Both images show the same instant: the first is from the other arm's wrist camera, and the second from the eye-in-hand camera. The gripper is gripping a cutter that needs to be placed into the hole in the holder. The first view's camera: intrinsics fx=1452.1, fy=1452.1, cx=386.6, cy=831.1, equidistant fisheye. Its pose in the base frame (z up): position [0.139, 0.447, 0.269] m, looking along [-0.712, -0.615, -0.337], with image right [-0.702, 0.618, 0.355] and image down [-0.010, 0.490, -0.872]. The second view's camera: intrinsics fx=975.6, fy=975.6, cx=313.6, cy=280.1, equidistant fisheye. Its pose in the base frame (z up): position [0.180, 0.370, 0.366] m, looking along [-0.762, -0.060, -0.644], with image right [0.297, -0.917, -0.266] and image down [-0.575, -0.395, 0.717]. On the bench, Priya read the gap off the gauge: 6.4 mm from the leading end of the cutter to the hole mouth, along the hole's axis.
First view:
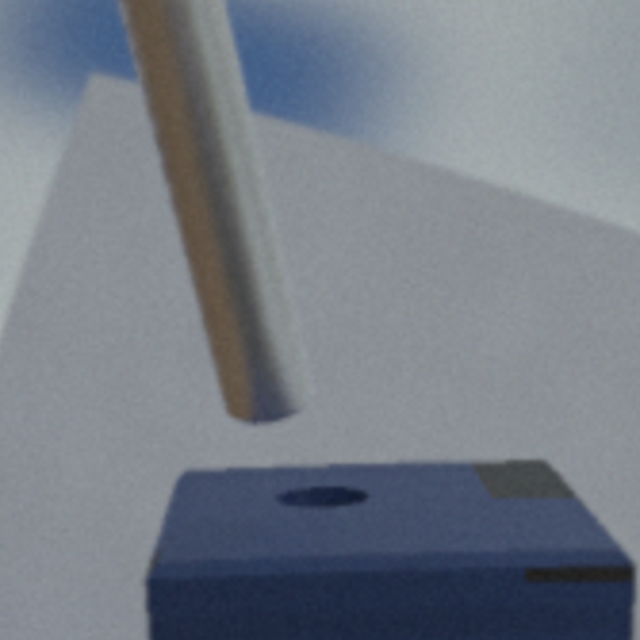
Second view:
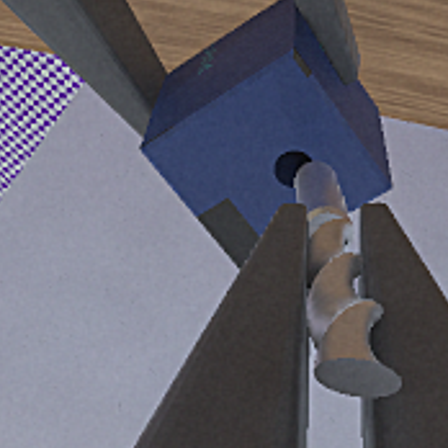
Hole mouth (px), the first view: (322, 497)
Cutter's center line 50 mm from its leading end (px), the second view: (332, 260)
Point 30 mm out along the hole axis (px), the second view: (293, 269)
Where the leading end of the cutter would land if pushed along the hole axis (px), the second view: (315, 162)
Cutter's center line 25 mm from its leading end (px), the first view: (187, 66)
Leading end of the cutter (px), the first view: (271, 407)
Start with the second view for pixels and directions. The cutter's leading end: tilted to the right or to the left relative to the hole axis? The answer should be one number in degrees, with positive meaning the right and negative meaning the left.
-1
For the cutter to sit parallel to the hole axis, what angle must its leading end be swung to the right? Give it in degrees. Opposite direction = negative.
1
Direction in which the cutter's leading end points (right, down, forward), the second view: [-0.03, -0.26, 0.96]
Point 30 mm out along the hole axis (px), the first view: (313, 69)
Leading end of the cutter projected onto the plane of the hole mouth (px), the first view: (274, 495)
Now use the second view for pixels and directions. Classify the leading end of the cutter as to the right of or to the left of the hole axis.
Right
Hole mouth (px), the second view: (294, 169)
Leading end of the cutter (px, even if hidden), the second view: (315, 181)
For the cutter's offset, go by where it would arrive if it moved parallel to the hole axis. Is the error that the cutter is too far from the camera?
No
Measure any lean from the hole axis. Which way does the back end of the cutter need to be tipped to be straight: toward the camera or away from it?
The back end needs to be tipped away from the camera.
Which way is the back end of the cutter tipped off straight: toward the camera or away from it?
The back end is tipped toward the camera.
